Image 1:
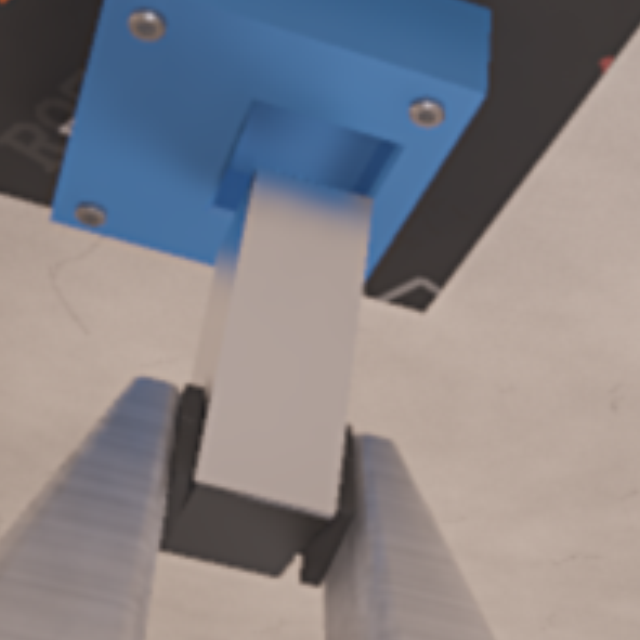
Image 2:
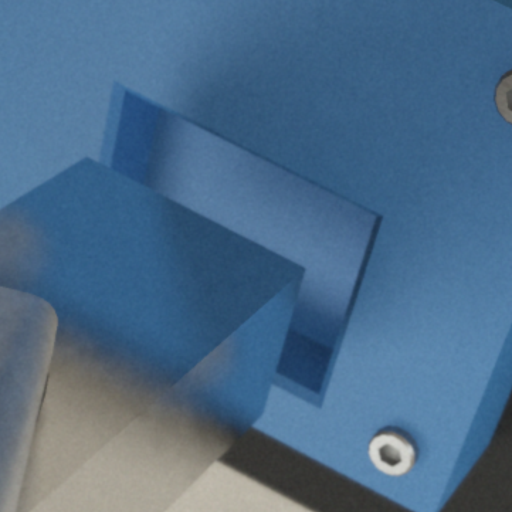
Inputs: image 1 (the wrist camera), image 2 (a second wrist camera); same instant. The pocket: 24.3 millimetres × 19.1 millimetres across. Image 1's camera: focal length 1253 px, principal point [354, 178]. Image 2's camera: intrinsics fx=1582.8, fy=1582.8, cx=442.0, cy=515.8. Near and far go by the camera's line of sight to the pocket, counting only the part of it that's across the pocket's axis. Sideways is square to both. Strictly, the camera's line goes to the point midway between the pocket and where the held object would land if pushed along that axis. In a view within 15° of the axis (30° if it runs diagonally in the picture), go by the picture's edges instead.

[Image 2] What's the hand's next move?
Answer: It's lined up and straight, so slide it straight in.

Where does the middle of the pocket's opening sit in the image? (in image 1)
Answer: [300, 180]

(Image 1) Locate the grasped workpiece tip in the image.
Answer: [292, 224]

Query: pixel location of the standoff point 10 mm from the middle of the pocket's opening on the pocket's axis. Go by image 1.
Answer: [289, 239]

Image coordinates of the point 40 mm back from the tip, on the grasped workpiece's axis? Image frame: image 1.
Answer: [243, 512]

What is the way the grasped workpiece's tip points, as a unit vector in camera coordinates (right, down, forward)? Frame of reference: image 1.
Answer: [0.10, -0.78, 0.62]

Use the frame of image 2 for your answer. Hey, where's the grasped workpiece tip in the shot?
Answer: [179, 287]

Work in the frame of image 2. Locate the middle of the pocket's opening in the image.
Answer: [220, 250]

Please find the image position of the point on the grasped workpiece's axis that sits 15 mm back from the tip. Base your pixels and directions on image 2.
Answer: [80, 365]

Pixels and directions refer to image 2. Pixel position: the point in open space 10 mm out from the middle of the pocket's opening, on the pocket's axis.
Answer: [162, 296]

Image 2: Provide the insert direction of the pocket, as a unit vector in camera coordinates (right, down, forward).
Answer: [0.37, -0.51, 0.78]

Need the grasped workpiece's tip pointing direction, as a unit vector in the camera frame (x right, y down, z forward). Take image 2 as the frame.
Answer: [0.37, -0.51, 0.77]

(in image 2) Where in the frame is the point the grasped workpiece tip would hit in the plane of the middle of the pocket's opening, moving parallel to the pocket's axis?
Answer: [223, 252]

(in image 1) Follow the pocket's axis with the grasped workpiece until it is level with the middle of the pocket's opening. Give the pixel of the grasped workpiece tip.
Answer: [300, 178]
